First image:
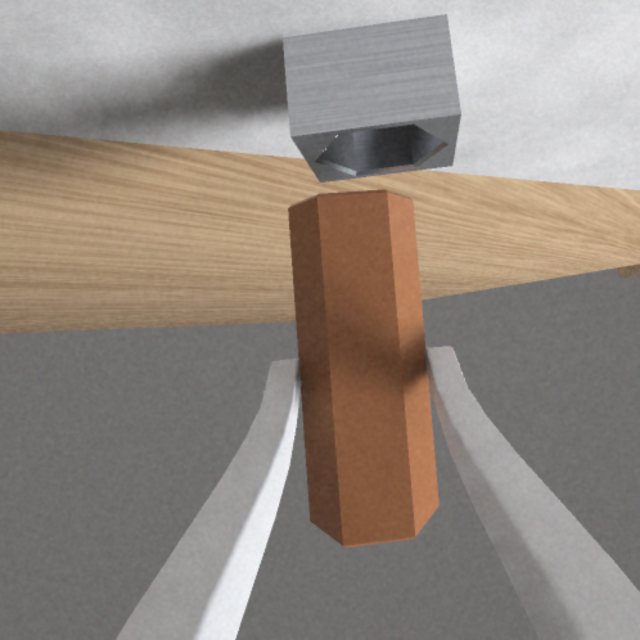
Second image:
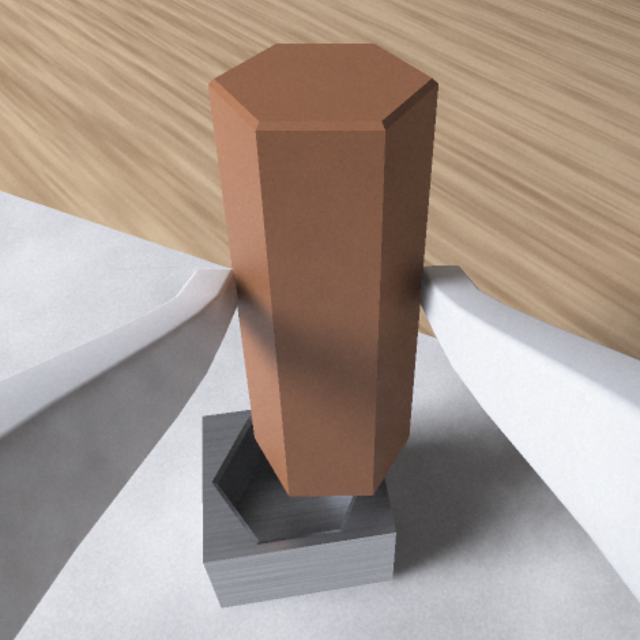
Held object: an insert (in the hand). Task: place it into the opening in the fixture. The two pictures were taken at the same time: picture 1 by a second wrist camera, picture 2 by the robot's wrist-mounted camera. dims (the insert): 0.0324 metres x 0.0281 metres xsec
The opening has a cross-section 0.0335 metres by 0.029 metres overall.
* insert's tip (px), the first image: [350, 200]
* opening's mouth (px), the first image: [381, 153]
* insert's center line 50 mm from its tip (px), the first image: [366, 396]
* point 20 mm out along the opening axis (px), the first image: [389, 226]
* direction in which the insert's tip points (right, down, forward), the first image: [-0.08, -0.99, 0.06]
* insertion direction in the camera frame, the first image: [-0.11, -0.98, 0.18]
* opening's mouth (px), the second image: [292, 470]
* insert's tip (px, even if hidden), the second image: [332, 439]
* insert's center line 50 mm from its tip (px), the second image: [327, 249]
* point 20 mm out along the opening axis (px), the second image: [285, 421]
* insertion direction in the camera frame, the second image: [0.02, 0.70, 0.71]
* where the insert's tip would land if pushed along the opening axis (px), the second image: [333, 469]
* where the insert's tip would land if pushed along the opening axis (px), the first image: [346, 155]
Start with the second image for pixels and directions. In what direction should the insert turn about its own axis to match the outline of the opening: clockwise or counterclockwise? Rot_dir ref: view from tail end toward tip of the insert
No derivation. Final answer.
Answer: counterclockwise
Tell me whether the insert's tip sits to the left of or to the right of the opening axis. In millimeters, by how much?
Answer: right, 9 mm
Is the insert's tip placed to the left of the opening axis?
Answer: no
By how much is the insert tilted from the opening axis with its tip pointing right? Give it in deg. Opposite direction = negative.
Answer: -2
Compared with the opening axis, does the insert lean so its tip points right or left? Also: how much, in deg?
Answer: left, 2°
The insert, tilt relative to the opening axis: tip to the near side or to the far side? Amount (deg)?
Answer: near side, 7°
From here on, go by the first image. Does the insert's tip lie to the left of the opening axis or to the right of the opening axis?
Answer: left
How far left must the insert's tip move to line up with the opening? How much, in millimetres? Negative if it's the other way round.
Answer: -9
